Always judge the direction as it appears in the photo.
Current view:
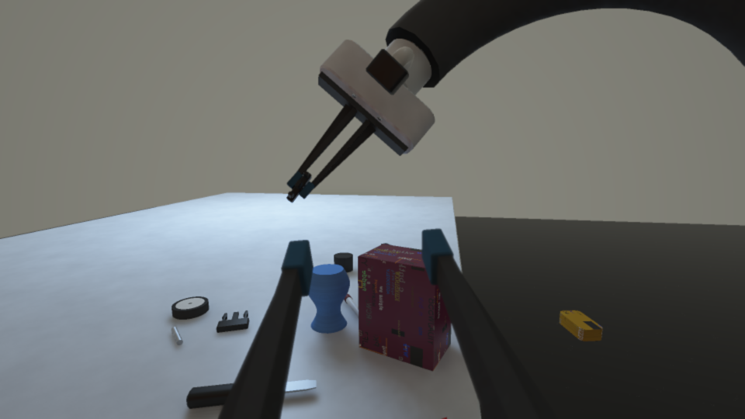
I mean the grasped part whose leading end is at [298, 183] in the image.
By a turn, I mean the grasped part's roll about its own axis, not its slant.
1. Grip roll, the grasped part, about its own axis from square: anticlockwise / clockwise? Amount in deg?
anticlockwise, 4.2°
